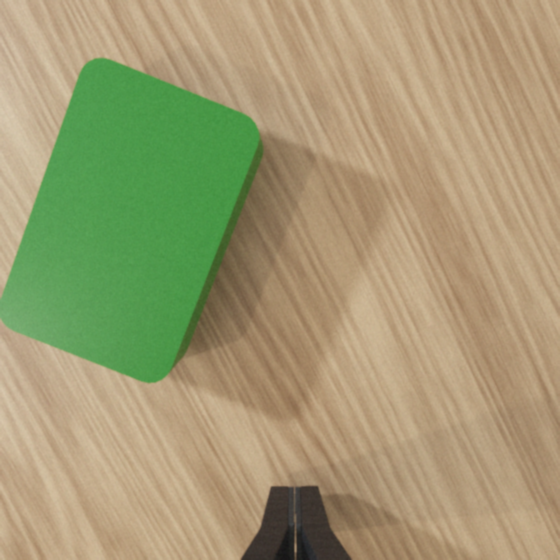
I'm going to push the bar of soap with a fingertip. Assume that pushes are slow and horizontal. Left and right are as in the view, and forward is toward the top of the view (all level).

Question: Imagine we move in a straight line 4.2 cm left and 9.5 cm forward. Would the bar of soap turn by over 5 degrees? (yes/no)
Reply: no

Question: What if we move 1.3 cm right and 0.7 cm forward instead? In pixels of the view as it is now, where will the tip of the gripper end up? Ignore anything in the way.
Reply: (335, 494)

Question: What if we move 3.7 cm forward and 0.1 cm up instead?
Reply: (295, 400)
